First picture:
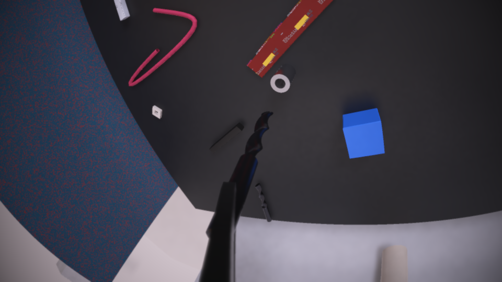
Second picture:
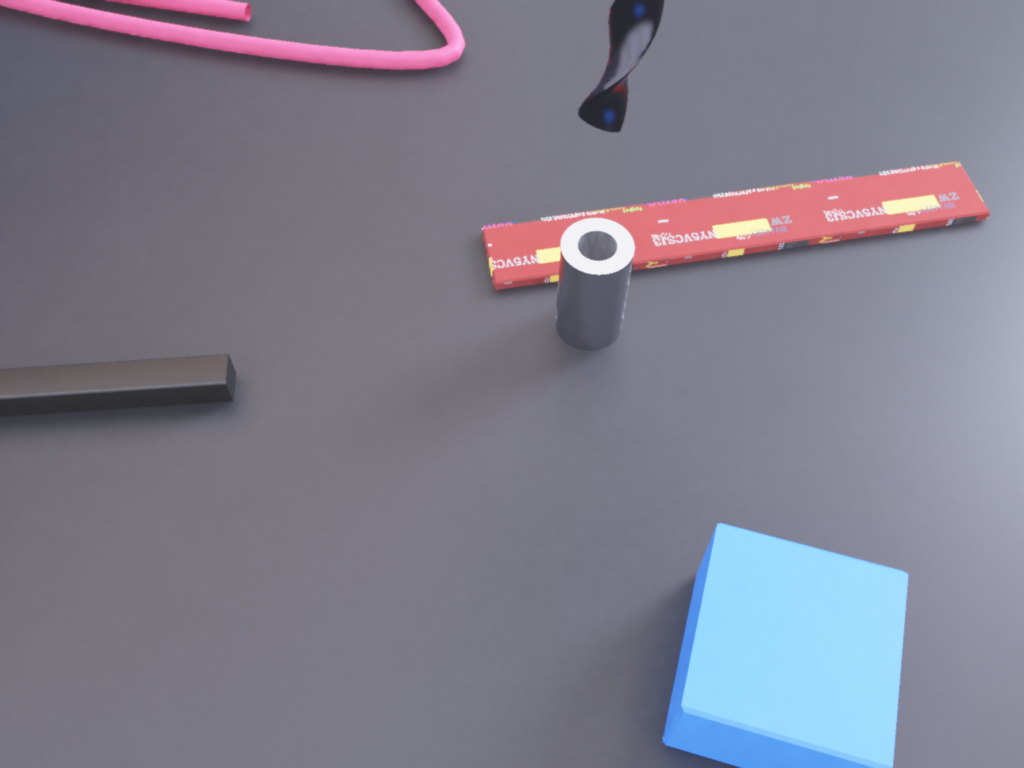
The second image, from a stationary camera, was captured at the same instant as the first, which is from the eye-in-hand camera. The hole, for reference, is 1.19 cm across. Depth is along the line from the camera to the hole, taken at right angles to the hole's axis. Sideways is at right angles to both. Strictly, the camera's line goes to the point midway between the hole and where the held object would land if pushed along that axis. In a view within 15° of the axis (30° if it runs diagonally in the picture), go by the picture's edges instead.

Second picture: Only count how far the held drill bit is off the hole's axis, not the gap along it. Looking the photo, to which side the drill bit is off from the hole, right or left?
Left
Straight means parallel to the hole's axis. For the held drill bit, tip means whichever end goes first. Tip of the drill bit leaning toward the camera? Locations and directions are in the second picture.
Yes
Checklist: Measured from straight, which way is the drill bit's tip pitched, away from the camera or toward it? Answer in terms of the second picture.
The tip is pitched 2° toward the camera.
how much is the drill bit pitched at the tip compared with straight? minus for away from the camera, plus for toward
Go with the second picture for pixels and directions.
+2°
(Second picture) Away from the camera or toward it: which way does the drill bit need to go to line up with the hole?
away
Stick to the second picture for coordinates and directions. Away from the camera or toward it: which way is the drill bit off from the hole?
toward
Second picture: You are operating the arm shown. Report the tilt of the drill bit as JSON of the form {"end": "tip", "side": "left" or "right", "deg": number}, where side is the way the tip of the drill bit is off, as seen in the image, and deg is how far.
{"end": "tip", "side": "left", "deg": 10}
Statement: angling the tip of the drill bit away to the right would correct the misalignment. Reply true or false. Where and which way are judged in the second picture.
true
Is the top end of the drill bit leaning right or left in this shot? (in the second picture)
Right.
